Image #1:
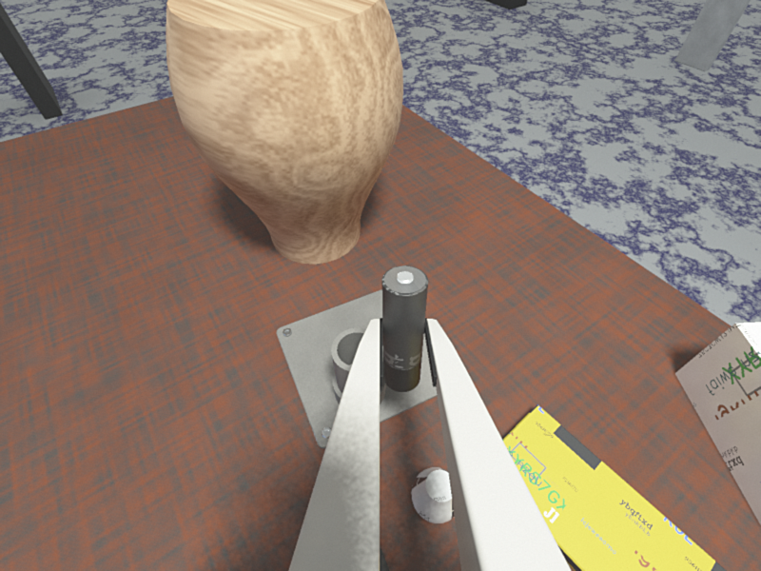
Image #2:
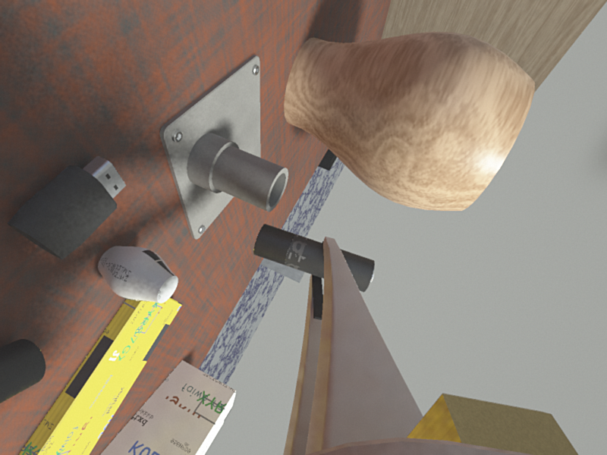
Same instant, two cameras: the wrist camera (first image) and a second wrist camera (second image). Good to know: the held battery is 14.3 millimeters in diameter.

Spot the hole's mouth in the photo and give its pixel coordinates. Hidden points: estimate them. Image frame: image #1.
(356, 348)
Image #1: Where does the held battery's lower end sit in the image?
(401, 377)
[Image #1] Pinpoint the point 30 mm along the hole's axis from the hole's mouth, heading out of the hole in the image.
(352, 305)
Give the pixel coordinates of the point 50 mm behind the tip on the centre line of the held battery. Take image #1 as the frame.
(405, 279)
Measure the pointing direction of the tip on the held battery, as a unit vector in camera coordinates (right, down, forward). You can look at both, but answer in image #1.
[0.02, 0.75, 0.66]
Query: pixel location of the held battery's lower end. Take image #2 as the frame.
(259, 238)
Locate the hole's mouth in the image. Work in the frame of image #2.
(277, 190)
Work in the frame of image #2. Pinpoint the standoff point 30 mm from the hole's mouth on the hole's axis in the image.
(339, 216)
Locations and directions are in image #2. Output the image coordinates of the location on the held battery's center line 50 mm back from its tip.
(369, 276)
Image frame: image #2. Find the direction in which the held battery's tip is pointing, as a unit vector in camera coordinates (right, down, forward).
[-0.95, -0.32, 0.05]
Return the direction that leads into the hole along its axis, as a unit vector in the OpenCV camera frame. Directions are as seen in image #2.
[-0.90, -0.40, 0.18]
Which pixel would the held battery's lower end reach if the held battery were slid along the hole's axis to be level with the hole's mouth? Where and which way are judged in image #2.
(254, 236)
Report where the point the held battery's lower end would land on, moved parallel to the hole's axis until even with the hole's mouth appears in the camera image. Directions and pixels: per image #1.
(401, 379)
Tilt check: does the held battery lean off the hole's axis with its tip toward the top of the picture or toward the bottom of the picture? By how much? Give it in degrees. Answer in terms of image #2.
down, 5°
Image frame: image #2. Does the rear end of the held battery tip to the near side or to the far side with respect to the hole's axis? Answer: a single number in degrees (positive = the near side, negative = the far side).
-8
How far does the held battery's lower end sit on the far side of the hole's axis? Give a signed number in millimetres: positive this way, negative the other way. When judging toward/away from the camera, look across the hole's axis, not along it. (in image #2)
-3.1
